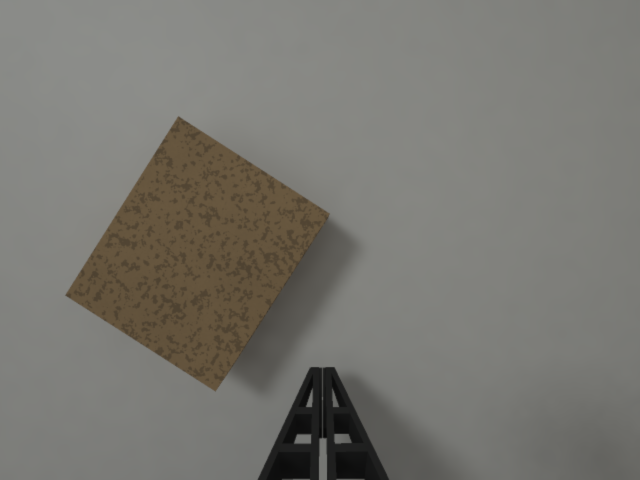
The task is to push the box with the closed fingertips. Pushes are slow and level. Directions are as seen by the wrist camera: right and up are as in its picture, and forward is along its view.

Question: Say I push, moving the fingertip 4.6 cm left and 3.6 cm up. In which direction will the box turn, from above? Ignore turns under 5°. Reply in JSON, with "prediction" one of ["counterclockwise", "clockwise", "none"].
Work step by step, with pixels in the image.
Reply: The push goes from (322, 372) to (207, 283).
In the image, it goes mostly left.
The center of mass is at (207, 253).
The push's line passes below the center of mass.
Pushing left, below the center of mass, turns it clockwise.
Answer: {"prediction": "clockwise"}
